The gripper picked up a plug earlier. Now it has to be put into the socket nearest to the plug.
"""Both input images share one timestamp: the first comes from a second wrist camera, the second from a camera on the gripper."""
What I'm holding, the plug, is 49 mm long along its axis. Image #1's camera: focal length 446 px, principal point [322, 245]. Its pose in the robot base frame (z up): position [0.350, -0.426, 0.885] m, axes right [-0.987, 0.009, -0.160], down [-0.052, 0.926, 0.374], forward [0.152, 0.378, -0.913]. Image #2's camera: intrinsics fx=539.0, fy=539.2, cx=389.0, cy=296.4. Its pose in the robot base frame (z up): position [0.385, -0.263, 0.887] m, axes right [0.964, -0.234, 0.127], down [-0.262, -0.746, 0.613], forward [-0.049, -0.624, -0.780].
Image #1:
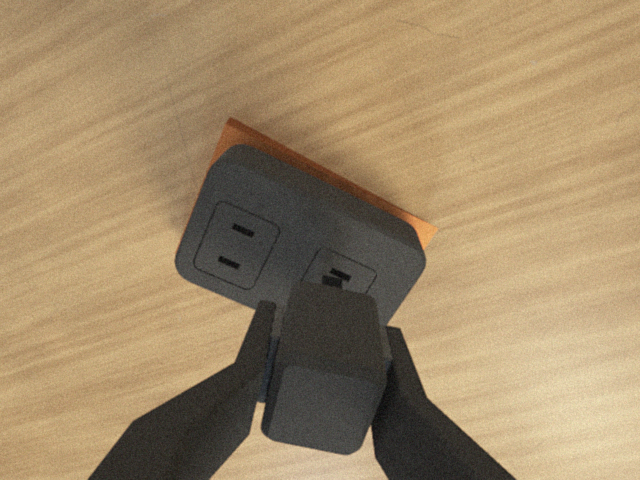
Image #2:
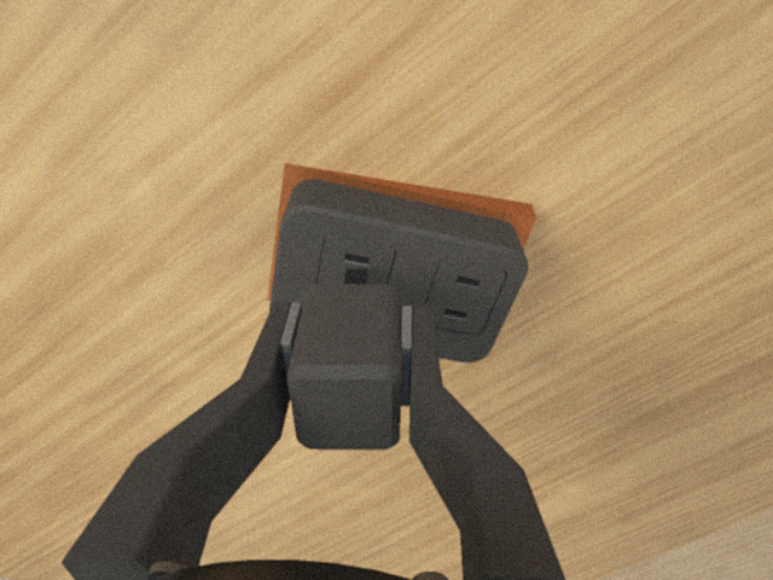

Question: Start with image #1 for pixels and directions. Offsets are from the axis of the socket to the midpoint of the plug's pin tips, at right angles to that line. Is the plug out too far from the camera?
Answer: No

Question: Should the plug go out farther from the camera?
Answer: Yes

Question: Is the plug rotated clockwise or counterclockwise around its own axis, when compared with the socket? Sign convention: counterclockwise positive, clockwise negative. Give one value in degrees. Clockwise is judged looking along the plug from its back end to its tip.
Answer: 13

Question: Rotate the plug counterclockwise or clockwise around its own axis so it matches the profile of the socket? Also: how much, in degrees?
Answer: Clockwise, 13°

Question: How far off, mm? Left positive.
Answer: 1.3 mm

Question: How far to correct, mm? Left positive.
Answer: -1.3 mm
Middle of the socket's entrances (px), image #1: [331, 290]
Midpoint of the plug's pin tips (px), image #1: [327, 294]
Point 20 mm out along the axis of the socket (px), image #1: [330, 326]
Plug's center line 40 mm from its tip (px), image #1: [322, 384]
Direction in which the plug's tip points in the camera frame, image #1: [0.04, -0.43, 0.90]
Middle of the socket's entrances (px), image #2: [353, 277]
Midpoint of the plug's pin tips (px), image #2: [357, 288]
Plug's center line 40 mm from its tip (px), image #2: [348, 387]
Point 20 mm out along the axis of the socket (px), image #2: [348, 319]
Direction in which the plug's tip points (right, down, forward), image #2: [0.00, -0.59, 0.81]
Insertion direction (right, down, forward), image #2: [0.00, -0.59, 0.81]
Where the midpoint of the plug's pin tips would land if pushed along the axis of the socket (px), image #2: [358, 279]
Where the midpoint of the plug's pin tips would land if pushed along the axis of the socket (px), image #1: [327, 287]

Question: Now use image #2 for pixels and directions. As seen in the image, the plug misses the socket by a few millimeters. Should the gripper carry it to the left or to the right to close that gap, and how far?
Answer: To the left, 1.6 mm

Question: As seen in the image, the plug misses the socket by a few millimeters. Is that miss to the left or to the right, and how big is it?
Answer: To the right, 1.6 mm
